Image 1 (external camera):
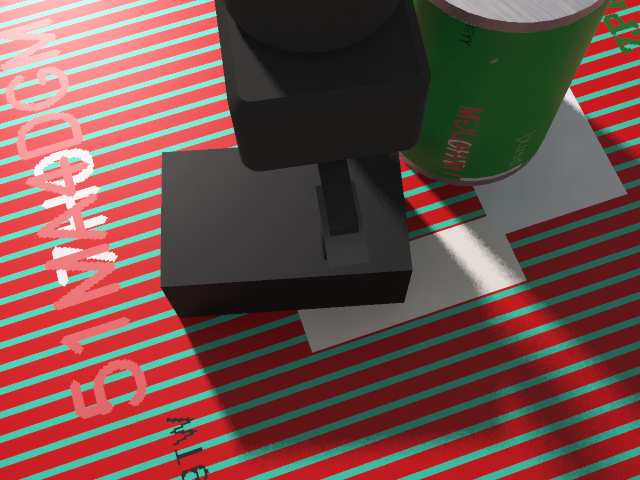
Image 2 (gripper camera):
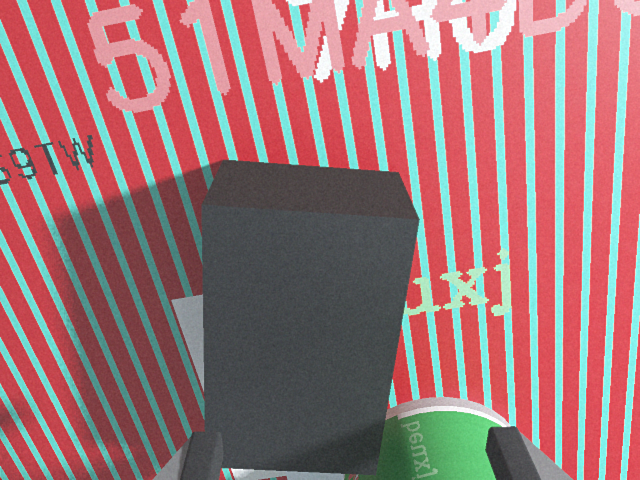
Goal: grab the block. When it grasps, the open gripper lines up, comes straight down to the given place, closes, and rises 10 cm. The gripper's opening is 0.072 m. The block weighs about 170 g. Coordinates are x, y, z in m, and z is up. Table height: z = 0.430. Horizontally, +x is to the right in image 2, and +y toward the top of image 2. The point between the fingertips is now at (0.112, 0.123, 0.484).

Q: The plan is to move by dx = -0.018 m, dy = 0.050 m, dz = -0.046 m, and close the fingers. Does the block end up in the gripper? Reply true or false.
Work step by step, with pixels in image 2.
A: Open fingertips: (174, 209) and (407, 206)
Their height above the table: 0.008 m
Way in: clear.
The fingers overlap it by 0.030 m from their tips.
Width at the pads: 0.054 m
Once gripped, the pads press on it head-on.
Weight: about 170 g
Center of mass: (301, 320), 0.034 m horizontally from the middle of where it's gripped
The pads can hold that.
Answer: true
